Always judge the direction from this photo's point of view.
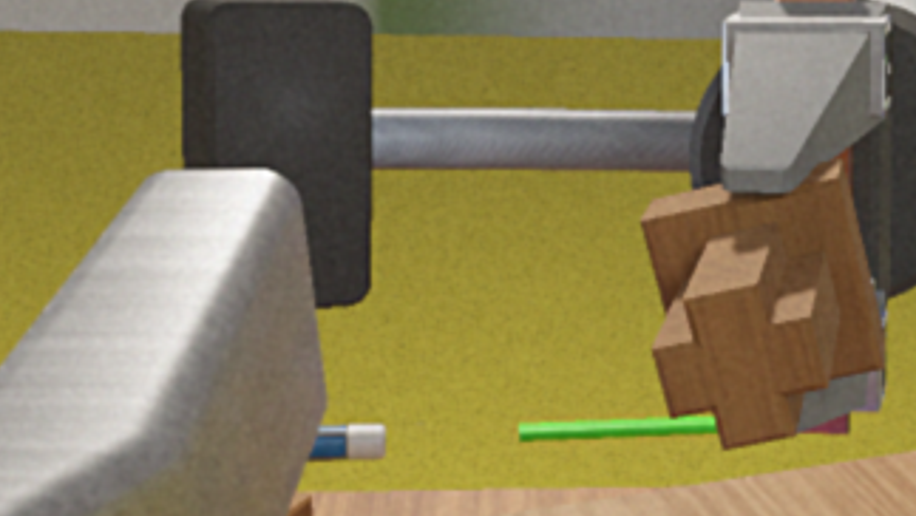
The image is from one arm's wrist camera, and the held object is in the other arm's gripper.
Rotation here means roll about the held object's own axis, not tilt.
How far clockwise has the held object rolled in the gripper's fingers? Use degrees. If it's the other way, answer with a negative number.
-14
